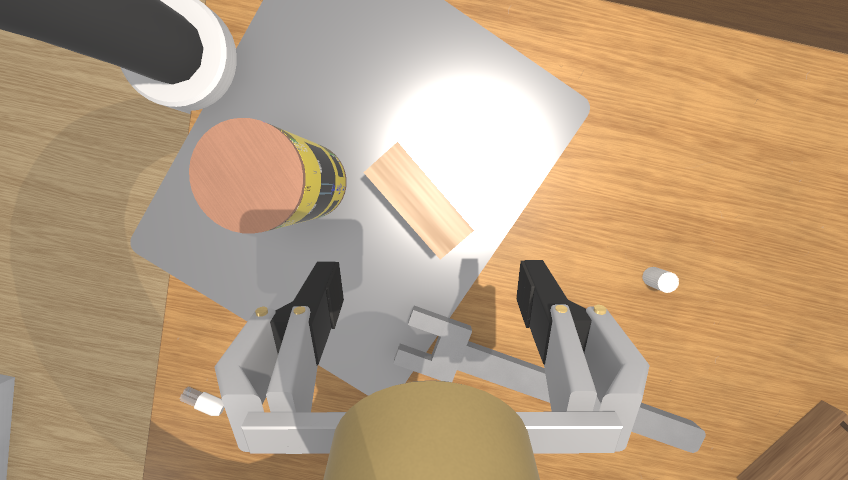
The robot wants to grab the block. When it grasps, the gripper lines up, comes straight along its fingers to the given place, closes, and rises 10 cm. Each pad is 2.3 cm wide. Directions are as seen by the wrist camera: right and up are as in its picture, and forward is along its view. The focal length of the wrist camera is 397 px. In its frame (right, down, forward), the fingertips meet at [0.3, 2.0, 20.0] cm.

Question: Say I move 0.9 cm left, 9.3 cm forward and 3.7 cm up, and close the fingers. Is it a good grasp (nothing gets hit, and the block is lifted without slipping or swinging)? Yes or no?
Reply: No

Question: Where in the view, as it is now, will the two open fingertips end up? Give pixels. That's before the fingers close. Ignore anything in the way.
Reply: [355, 218] and [475, 217]

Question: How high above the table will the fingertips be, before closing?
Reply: 5.9 cm
